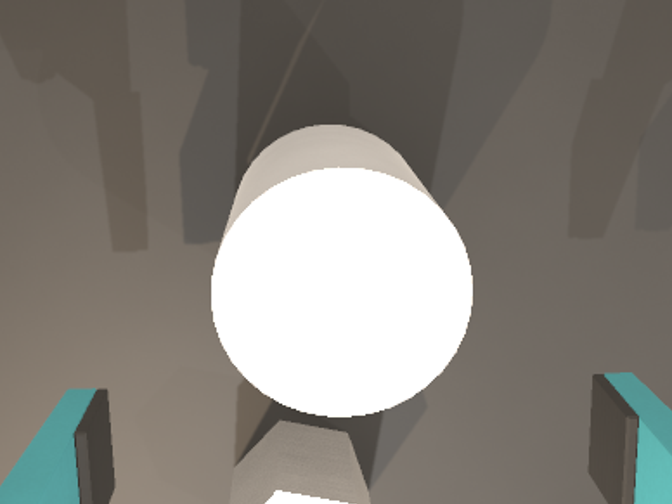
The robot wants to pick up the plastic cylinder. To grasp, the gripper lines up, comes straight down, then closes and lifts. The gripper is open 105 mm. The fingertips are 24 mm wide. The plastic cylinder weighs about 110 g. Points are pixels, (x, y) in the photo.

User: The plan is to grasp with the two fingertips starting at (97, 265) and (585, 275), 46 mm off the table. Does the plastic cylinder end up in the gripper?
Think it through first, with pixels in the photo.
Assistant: Way in: clear.
The fingers overlap it by 14 mm from their tips.
Width at the pads: 51 mm
Once gripped, the pads press on it head-on.
Weight: about 110 g
Center of mass: (334, 251), 1 mm horizontally from the middle of where it's gripped
The pads can hold that.
Answer: Yes
